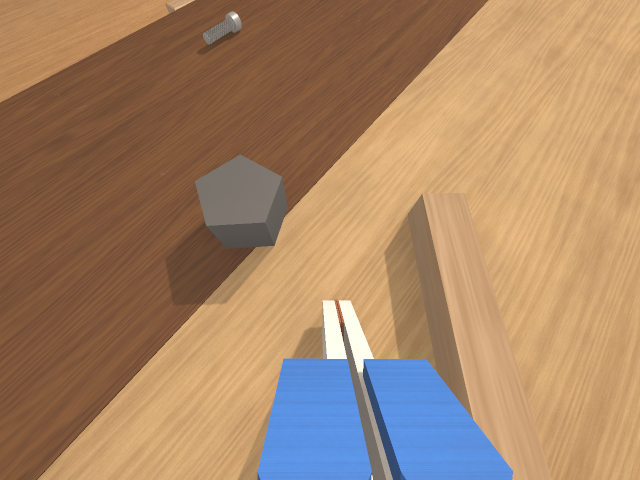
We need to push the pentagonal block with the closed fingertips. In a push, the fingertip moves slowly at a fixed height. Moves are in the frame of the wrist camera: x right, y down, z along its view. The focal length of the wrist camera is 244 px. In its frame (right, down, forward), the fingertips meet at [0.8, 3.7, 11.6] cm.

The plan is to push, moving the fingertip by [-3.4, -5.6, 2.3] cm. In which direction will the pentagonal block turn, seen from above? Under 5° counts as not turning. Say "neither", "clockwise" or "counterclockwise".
counterclockwise

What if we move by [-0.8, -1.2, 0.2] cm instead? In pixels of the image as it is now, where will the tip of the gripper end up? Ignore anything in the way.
[319, 290]
